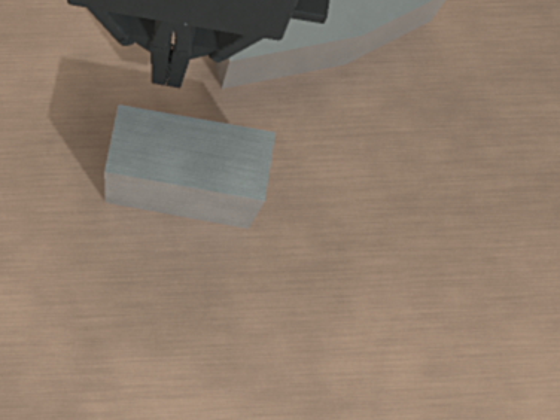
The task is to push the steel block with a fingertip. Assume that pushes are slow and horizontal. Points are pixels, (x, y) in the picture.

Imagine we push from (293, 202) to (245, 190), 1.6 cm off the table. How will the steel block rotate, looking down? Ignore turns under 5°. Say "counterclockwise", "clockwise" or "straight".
straight

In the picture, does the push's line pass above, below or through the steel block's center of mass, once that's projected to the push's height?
Through it

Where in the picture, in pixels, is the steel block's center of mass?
(186, 169)
